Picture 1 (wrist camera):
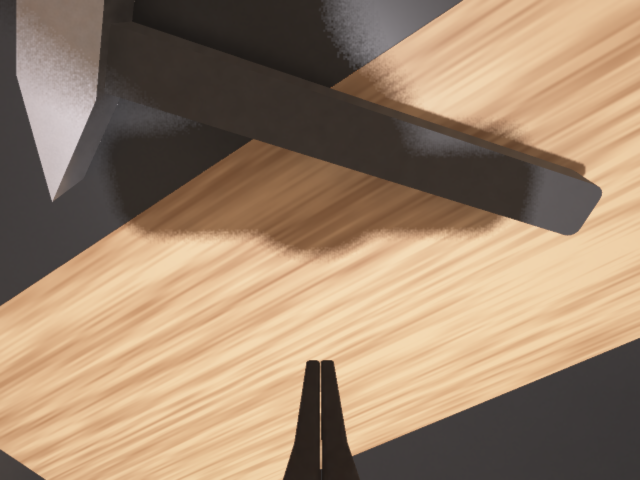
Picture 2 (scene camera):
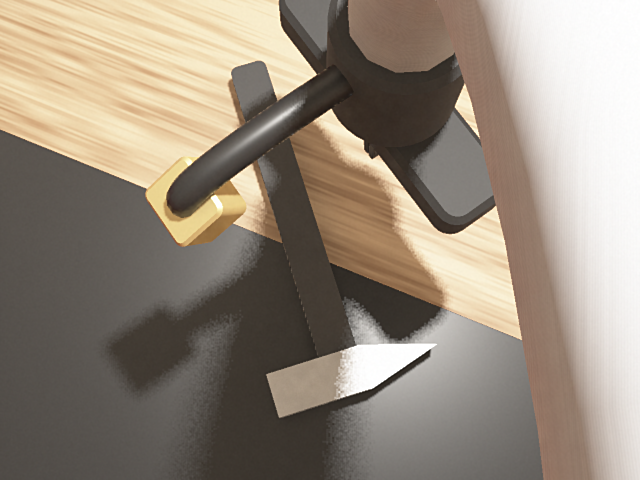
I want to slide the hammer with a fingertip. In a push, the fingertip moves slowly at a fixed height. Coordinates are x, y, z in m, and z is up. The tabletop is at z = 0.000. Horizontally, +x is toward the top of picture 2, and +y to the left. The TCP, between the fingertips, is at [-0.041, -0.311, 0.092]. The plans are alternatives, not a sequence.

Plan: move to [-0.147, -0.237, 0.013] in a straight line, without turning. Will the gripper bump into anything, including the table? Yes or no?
No

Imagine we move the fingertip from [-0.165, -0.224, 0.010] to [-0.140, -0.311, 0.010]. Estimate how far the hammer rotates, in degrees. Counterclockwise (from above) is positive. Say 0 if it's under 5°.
0

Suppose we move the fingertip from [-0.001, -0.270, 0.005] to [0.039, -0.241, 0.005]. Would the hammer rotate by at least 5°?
No

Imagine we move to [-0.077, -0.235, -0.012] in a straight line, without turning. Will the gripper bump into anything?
Yes.
